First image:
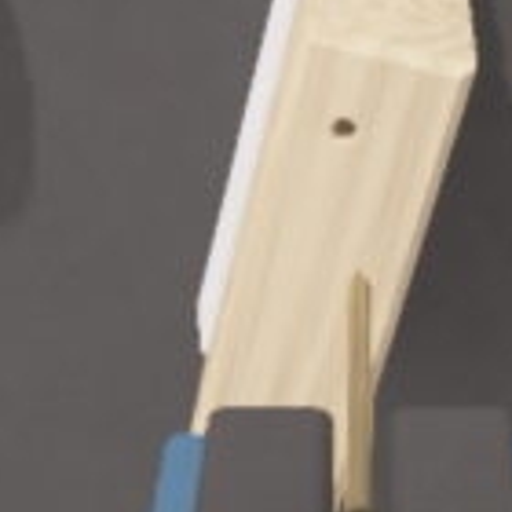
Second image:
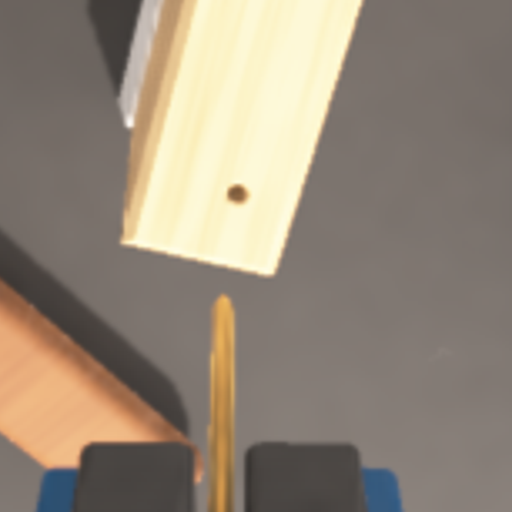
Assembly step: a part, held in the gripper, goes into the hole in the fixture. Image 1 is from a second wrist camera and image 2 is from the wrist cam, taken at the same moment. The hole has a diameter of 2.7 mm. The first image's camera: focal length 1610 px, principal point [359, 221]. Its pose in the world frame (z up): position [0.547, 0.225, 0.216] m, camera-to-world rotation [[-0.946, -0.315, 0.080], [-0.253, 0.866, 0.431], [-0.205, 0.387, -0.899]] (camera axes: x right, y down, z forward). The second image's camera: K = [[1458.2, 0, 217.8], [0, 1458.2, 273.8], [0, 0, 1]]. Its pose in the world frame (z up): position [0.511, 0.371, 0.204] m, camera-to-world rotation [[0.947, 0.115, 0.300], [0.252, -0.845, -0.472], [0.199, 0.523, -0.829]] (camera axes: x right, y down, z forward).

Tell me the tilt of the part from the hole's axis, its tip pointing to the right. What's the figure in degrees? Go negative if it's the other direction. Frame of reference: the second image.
+1
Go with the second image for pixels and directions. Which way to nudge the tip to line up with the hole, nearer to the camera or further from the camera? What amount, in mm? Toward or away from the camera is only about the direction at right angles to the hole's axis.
2.5 mm further
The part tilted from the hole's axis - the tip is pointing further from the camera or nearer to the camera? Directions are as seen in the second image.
further
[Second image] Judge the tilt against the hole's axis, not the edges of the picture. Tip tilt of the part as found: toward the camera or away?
As found, the tip is tilted 2° away from the camera.
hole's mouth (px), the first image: [344, 130]
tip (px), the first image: [358, 269]
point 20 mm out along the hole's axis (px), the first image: [338, 208]
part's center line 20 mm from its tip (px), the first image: [359, 384]
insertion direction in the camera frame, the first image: [0.02, -0.44, 0.90]
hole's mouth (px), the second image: [237, 194]
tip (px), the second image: [223, 295]
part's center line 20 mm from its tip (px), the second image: [222, 397]
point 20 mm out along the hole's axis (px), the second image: [241, 273]
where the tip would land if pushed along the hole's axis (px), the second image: [219, 177]
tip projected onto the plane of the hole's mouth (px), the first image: [363, 150]
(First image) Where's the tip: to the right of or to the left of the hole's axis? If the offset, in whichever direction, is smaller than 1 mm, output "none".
right
